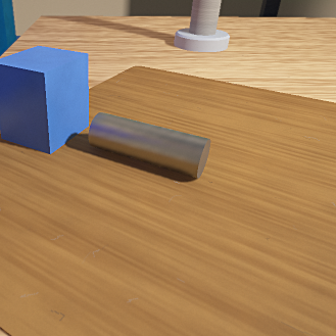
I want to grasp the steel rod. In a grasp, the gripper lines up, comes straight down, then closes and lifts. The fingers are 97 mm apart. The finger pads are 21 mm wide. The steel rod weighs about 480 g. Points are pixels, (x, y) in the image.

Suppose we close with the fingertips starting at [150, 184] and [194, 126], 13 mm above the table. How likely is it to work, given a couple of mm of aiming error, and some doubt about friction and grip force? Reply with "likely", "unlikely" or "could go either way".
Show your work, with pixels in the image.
Way in: clear.
The fingers overlap it by 16 mm from their tips.
Width at the pads: 29 mm
Once gripped, the pads press on it head-on.
Weight: about 480 g
Center of mass: [147, 143], 23 mm horizontally from the middle of where it's gripped
The pads can hold that.
Answer: likely
